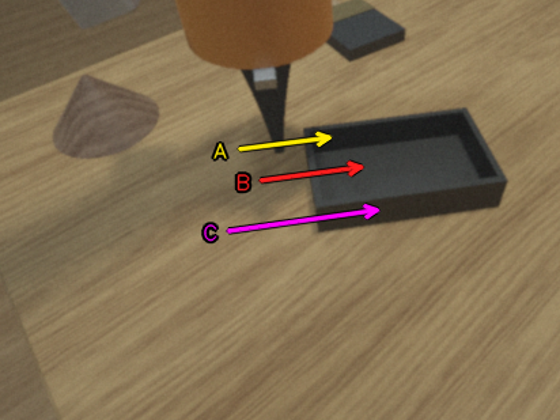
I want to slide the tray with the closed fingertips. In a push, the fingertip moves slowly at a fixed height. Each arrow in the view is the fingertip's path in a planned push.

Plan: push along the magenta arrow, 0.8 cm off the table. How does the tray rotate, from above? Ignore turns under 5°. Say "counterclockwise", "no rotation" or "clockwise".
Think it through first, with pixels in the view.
The push goes from (229, 230) to (376, 210).
In the view, it goes mostly right.
The center of mass is at (396, 170).
The push's line passes below the center of mass.
Pushing right, below the center of mass, turns it counterclockwise.
Answer: counterclockwise
